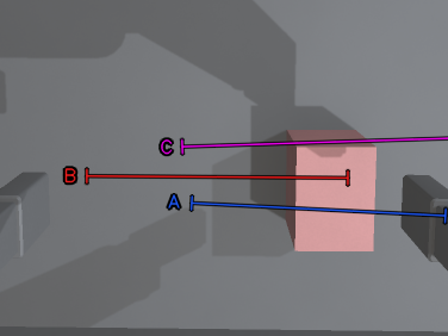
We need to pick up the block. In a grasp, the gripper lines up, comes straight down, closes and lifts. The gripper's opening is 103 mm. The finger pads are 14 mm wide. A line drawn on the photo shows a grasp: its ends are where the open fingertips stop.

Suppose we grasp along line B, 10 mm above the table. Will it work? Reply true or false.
false
